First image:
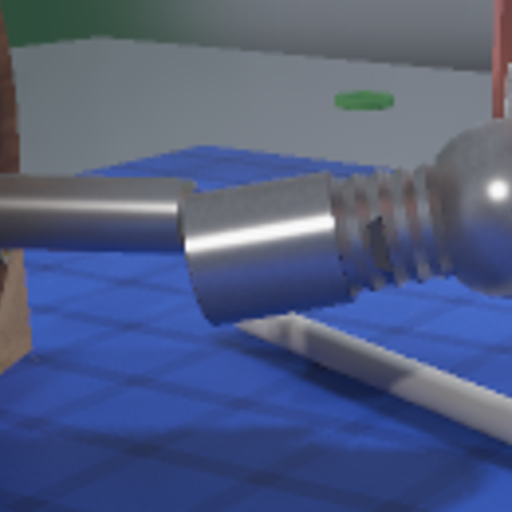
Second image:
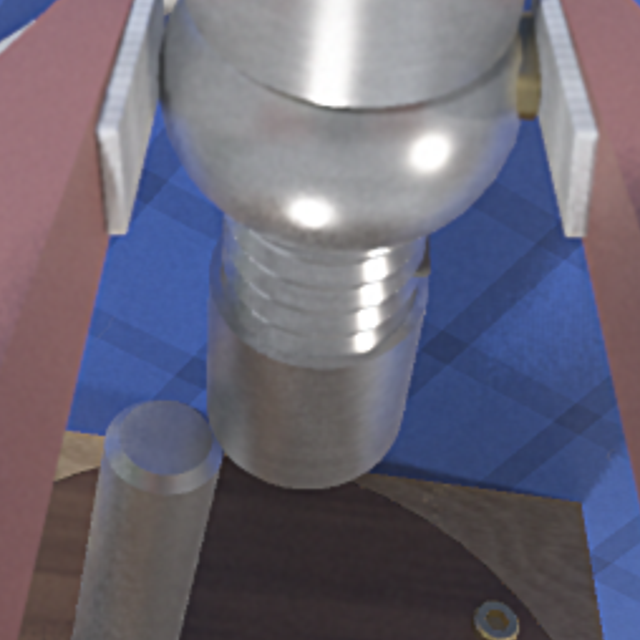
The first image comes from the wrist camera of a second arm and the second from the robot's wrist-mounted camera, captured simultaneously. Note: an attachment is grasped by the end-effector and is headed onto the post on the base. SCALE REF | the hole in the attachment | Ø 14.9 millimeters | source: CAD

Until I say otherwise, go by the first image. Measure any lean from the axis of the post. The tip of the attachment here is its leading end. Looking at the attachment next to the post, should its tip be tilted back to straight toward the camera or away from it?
Its tip should be tilted back away from the camera.
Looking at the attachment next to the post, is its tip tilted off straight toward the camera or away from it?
Its tip is tilted off toward the camera.
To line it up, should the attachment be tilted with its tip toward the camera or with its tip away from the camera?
Tilt it 4° with its tip away from the camera.
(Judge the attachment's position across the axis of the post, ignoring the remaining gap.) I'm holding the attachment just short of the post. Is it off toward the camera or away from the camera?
It's off toward the camera.
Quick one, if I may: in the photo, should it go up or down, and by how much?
Up, 8 mm
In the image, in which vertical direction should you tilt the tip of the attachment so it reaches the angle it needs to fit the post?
Up
